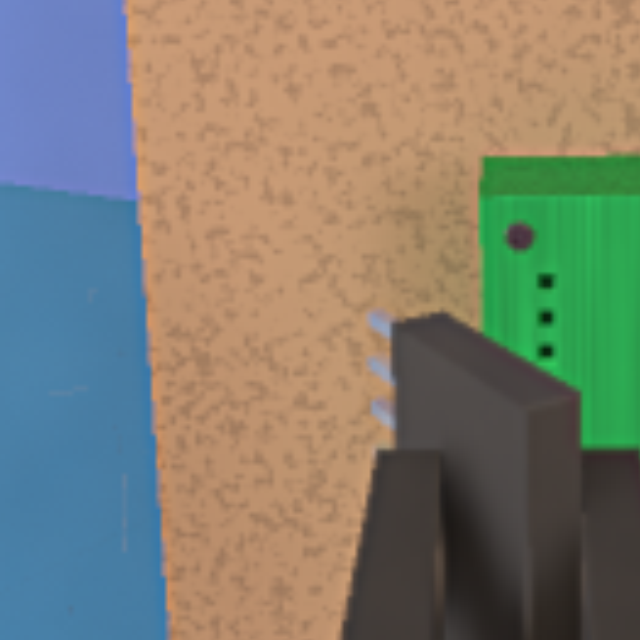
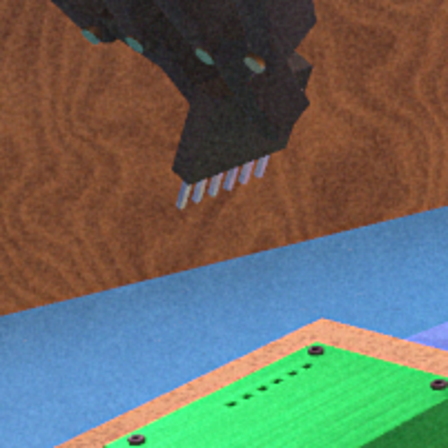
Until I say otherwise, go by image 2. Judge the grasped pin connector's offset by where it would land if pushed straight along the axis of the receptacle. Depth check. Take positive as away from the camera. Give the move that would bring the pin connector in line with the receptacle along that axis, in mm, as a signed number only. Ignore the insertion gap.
-21.9
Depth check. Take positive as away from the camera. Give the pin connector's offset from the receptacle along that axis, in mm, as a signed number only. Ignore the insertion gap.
+21.9
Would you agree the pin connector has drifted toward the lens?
No
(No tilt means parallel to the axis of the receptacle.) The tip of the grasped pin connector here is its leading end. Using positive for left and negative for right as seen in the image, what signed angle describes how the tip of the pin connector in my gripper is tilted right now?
19.7°
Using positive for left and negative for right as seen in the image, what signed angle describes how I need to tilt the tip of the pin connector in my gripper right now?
-19.7°
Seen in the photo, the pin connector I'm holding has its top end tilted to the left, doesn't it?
No
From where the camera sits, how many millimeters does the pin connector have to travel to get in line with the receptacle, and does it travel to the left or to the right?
4.9 mm, to the right
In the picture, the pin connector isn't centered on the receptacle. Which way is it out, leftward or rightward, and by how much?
Leftward, 4.9 mm
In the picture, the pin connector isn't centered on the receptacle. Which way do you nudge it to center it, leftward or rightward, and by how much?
Rightward, 4.9 mm
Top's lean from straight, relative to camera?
23.8° toward the camera.
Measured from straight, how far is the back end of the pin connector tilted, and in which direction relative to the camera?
23.8°, toward the camera
